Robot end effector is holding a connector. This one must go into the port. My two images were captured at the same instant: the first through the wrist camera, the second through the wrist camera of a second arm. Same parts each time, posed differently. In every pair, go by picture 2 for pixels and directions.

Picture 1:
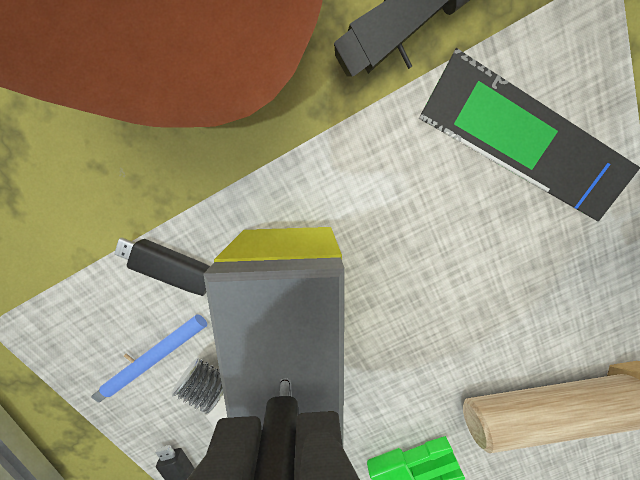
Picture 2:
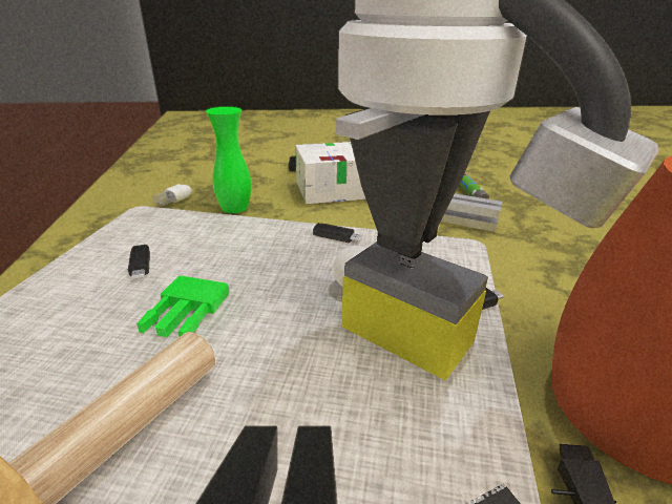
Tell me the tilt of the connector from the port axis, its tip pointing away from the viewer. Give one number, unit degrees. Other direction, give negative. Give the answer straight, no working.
0.0
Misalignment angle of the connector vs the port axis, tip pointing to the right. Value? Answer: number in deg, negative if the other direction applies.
0.1
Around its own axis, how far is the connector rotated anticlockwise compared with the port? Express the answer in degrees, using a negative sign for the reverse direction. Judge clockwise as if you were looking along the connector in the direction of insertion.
0.0
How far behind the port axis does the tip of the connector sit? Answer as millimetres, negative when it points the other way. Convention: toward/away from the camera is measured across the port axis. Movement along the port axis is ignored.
0.0
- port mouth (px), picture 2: (406, 264)
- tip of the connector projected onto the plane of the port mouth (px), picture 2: (406, 264)

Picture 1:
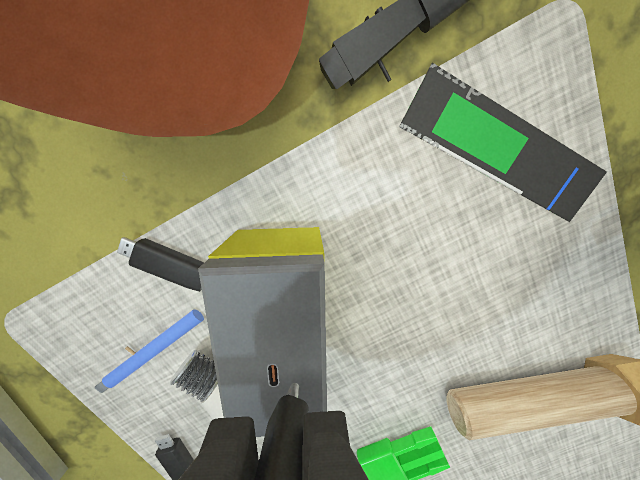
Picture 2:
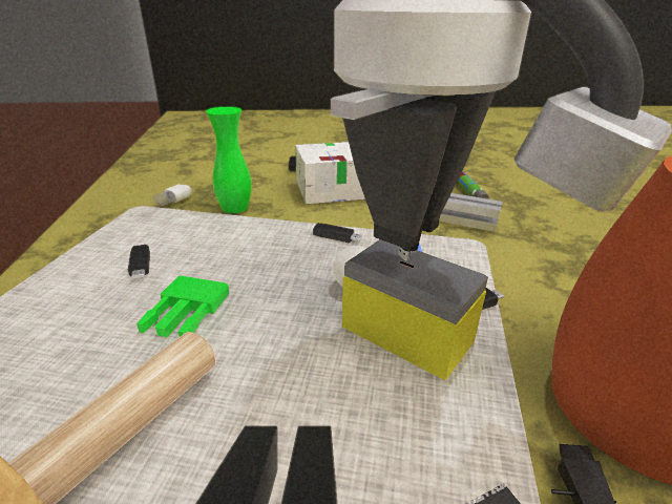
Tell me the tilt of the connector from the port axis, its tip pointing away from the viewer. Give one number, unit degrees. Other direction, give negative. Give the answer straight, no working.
-1.6
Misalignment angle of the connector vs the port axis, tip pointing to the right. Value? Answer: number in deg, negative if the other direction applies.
-4.8
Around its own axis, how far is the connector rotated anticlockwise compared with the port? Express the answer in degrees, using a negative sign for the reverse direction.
-25.5
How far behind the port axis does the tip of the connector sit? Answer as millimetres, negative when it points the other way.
-6.0
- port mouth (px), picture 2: (406, 264)
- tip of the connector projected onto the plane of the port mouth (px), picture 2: (401, 270)

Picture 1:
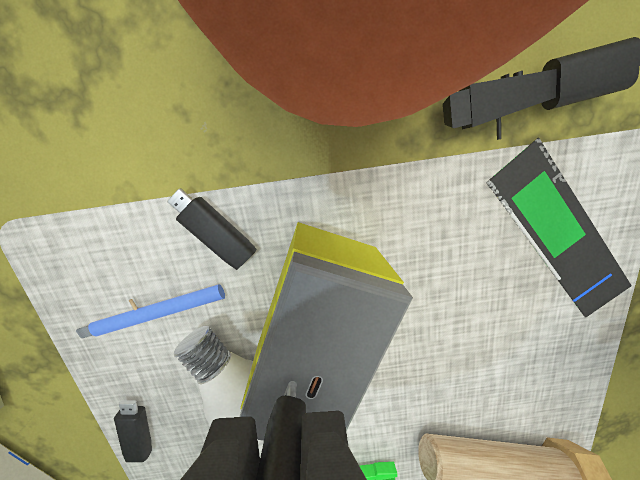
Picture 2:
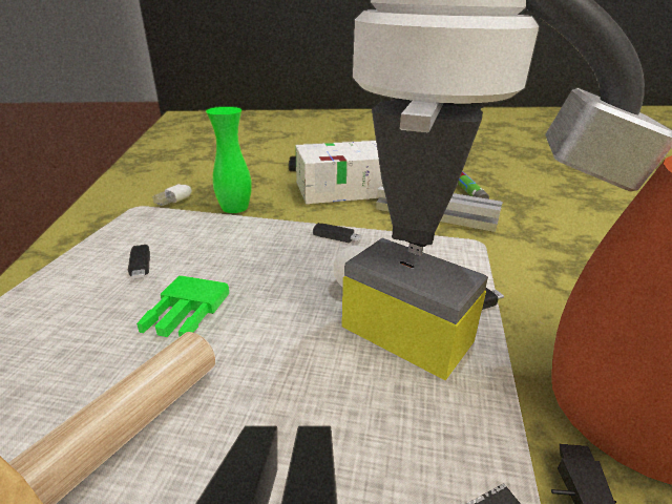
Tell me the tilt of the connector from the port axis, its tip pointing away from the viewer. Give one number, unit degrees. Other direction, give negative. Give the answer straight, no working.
-2.5
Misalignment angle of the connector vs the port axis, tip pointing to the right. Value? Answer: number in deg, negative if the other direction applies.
-1.2
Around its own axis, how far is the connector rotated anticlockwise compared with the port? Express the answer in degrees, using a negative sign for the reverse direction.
-0.2
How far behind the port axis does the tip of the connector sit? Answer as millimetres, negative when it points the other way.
6.9
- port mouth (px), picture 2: (406, 264)
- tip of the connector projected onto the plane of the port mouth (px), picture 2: (414, 258)

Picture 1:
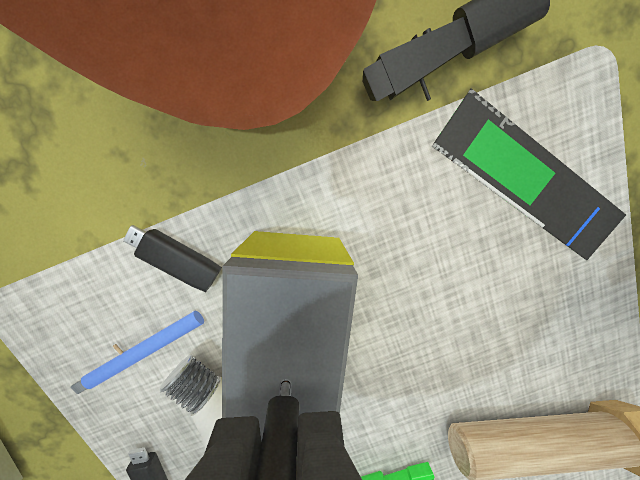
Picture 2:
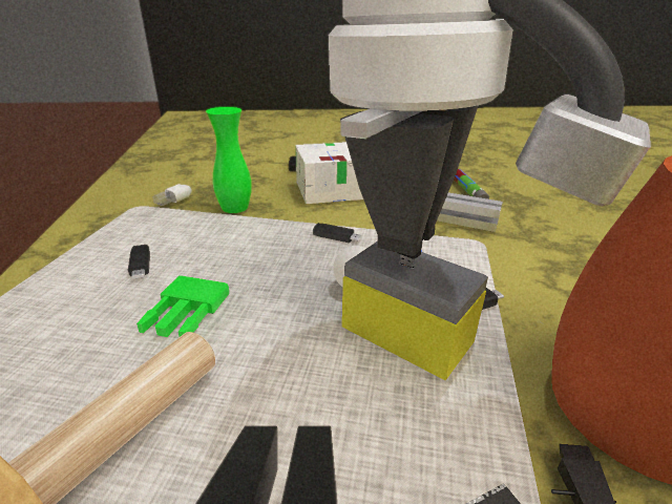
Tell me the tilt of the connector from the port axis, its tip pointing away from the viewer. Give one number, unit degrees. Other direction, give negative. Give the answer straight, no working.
0.1
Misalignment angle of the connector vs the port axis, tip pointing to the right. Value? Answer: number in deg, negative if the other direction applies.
0.0
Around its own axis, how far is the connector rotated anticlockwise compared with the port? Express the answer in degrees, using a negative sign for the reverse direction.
0.0
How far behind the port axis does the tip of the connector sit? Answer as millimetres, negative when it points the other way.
0.1
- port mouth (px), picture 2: (406, 264)
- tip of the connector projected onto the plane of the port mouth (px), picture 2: (406, 264)

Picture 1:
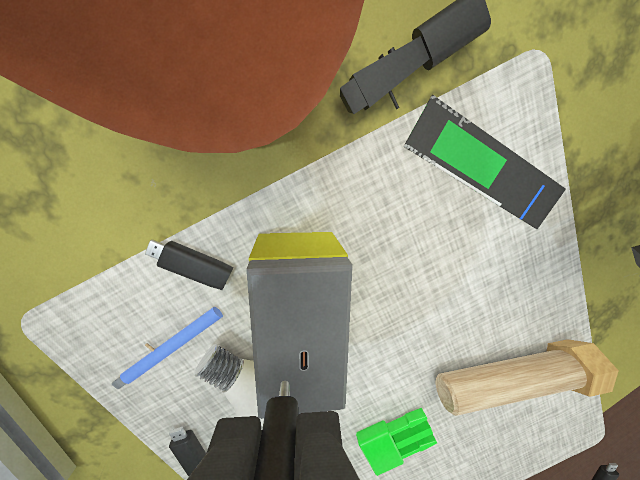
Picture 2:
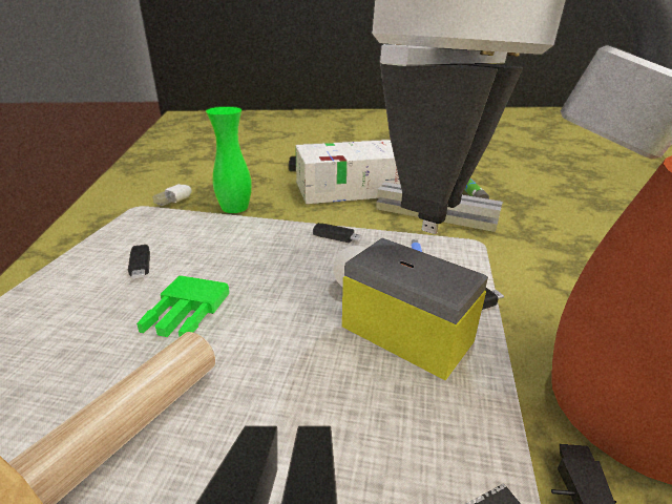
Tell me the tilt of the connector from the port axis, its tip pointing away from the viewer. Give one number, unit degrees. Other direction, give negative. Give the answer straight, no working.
-4.2
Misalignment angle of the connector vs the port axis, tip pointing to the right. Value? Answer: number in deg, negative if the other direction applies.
-1.8
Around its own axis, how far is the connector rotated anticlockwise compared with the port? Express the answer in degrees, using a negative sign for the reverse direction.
1.8
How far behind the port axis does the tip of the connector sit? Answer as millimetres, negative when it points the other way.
3.0
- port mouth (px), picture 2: (406, 264)
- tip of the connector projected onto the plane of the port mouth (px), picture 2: (424, 263)

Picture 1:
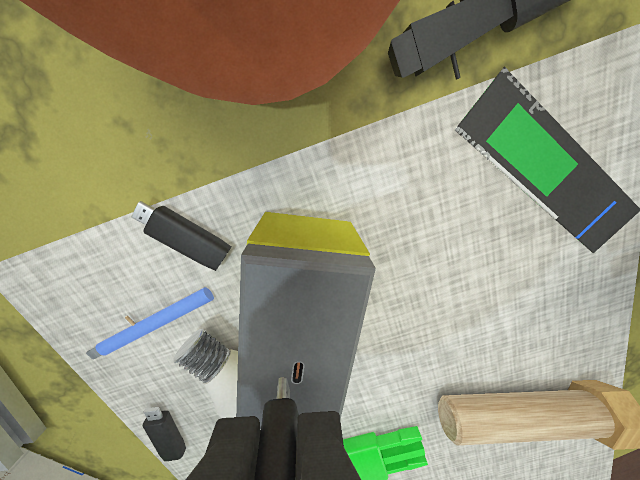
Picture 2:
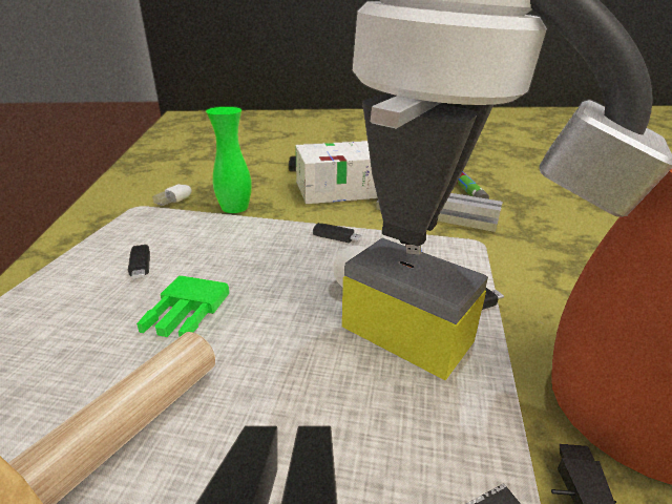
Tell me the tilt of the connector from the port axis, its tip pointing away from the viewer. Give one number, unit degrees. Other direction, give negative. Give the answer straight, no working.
-2.7
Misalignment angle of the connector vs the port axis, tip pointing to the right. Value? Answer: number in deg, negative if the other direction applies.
9.0
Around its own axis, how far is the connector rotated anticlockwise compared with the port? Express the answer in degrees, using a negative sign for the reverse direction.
13.3
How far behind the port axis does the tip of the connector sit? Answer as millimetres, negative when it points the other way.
2.8
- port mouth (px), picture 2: (406, 264)
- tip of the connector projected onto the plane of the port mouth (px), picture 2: (412, 262)
